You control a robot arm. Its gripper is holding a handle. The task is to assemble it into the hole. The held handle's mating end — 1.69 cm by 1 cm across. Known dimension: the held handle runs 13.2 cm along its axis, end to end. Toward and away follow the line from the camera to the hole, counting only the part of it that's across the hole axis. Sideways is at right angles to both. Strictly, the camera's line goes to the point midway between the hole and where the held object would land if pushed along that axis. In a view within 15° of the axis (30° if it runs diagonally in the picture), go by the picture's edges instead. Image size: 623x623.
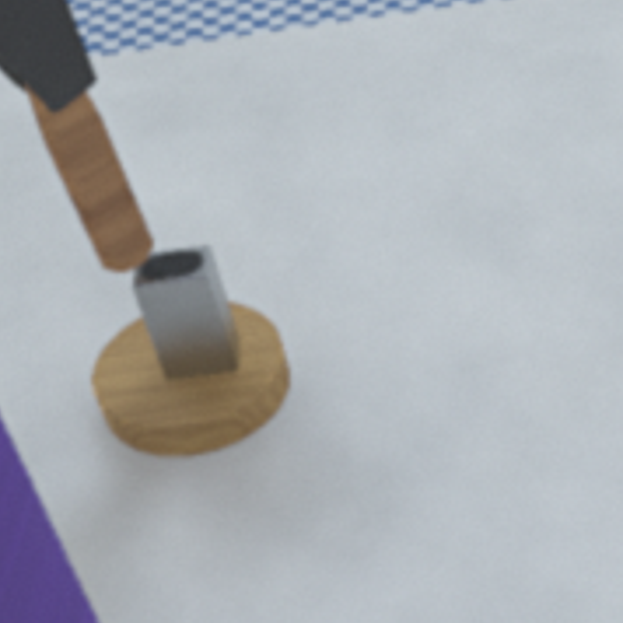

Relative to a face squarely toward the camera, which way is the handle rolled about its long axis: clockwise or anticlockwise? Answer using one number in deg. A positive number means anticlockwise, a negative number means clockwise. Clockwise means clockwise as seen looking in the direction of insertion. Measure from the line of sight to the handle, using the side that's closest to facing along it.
16
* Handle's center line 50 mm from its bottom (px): (77, 139)
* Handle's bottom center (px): (131, 261)
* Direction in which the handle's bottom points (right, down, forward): [0.03, 0.49, 0.87]

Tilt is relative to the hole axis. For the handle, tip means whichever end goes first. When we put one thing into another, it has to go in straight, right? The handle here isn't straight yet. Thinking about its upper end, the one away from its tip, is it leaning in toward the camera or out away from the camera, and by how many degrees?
In toward the camera, 12 degrees.

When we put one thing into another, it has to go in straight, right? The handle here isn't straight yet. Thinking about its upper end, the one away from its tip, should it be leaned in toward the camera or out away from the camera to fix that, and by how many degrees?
Out away from the camera, 12 degrees.
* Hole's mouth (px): (171, 264)
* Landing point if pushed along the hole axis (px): (134, 269)

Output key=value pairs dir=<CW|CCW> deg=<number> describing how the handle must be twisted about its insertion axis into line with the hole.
dir=CW deg=34
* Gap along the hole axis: 3.2 mm
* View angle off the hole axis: 54°

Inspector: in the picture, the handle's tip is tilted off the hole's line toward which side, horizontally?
Right

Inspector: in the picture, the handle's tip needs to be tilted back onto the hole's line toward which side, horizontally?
Left
